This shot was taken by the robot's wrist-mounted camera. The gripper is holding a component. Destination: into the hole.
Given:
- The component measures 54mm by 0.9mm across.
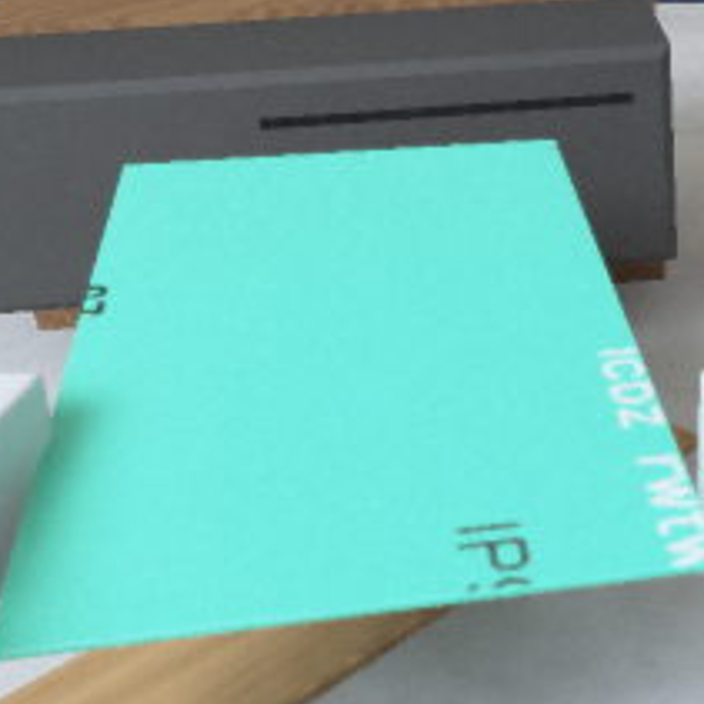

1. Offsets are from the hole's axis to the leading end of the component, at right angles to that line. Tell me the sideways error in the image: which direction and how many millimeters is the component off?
Left, 12 mm

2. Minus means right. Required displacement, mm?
-12 mm

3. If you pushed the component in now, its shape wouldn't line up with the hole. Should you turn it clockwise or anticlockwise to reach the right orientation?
Turn it anticlockwise.

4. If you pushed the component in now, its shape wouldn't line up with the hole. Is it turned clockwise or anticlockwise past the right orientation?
It's turned clockwise past it.

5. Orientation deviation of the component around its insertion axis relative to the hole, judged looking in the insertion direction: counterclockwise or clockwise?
clockwise

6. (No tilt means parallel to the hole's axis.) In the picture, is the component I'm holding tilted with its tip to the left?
Yes

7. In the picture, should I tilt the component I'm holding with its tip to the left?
No

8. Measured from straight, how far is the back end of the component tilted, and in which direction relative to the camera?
3°, away from the camera
